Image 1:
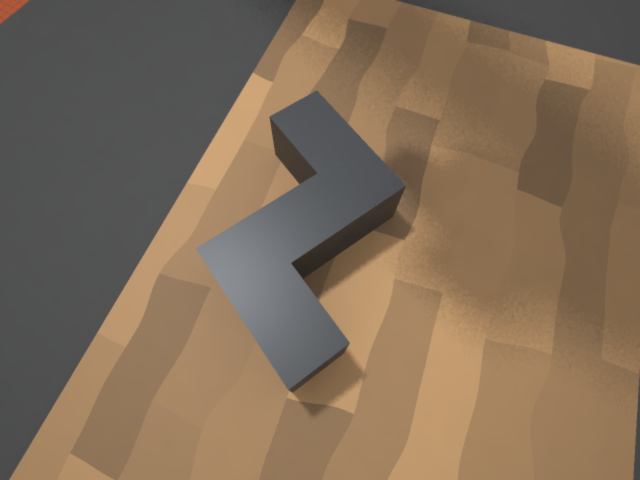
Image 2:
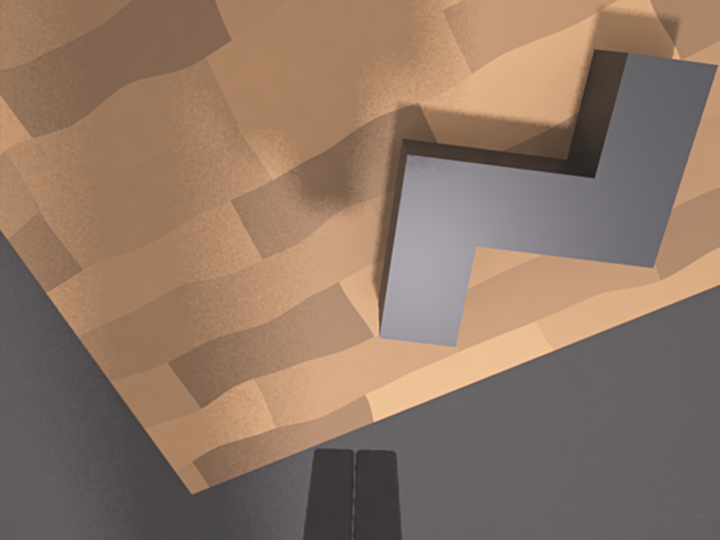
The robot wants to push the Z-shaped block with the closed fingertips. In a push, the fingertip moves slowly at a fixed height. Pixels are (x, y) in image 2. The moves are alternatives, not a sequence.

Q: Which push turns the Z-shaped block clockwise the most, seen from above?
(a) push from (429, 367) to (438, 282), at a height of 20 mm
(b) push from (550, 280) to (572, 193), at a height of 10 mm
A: (a)
